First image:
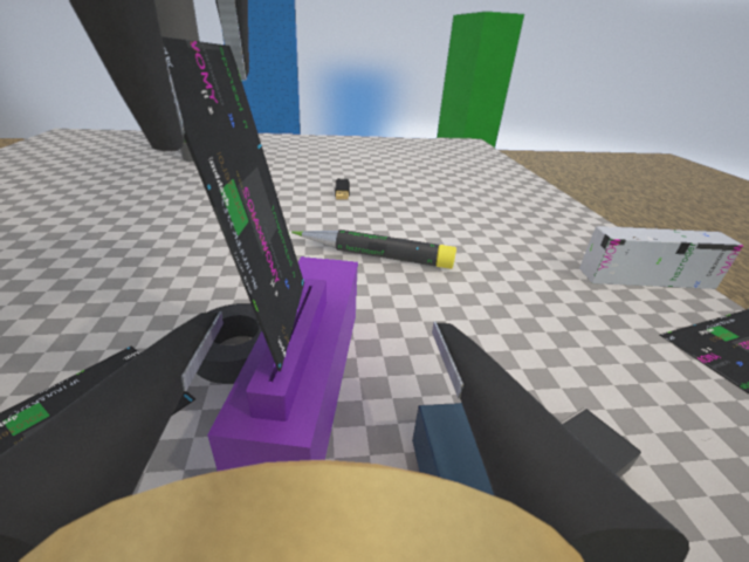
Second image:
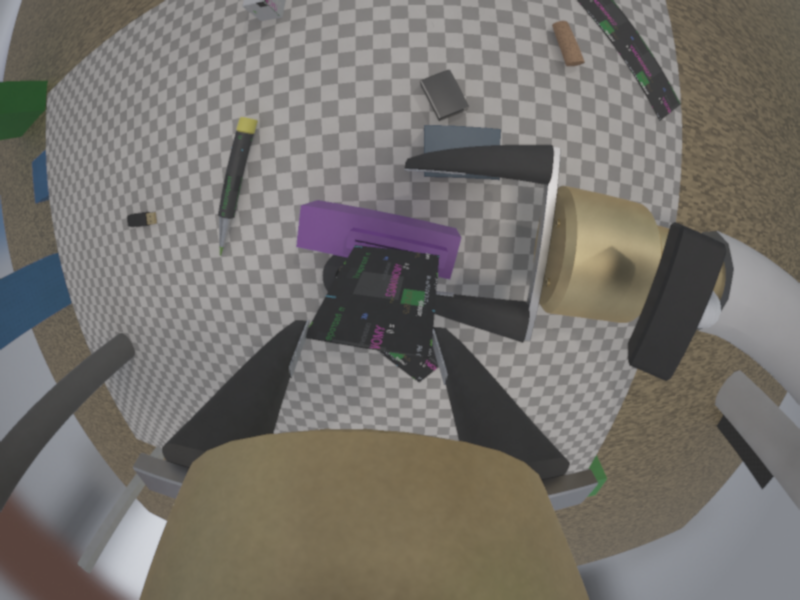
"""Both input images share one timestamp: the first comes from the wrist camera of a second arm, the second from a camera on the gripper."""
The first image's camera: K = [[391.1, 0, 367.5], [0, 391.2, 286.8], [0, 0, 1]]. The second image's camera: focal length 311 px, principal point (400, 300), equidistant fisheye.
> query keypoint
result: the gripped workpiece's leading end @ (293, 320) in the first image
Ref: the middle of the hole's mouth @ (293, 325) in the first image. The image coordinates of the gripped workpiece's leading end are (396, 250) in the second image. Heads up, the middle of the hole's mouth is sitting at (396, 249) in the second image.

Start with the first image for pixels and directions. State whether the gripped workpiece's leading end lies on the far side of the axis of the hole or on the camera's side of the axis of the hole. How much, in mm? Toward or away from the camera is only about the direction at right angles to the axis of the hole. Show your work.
The first image: tip at (293, 320), hole at (293, 325)
The second image: tip at (396, 250), hole at (396, 249)
Let g be the gap along the axis, d the offset away from the first image's camera, and s the offset to the right in the first image
s ≈ 0.1 mm
In the first image it looks 1.9 mm out along the axis: 0.78 g + 0.62 d = 1.9
In the second image it looks 0.1 mm across the axis (right is positive): -0.92 d - 0.4 s = 0.1
Solving: g = 2.6 mm, d = -0.2 mm
Final answer: camera's side, 0.2 mm

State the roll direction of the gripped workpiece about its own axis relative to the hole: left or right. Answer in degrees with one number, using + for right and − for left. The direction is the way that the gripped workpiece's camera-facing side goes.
7

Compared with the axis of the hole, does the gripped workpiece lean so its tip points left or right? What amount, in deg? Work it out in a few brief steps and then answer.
Tip at (293, 320)
50 mm back along its center line: (246, 182)
If it were straight, that would be at (284, 182)
The difference has a component of 39.1 px left
At about 3.53 px/mm, that's 39.1 / 3.53 = 11.1 mm
Its tail end leans asin(11.1 / 50) = 13° that way, so its tip points right
Final answer: right, 13 deg

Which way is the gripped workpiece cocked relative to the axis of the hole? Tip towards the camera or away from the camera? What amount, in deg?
towards, 6 deg
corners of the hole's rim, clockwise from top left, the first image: (308, 286), (312, 286), (273, 379), (269, 378)
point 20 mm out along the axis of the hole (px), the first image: (290, 278)
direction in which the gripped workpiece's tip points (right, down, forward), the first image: [0.19, 0.85, 0.49]
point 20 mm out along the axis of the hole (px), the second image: (393, 257)
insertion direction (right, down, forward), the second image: [0.07, -0.39, 0.92]
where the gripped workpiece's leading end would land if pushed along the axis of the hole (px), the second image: (396, 249)
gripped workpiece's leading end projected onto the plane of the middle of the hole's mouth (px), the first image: (294, 325)

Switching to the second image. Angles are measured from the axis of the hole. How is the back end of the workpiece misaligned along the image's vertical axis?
Tilted down
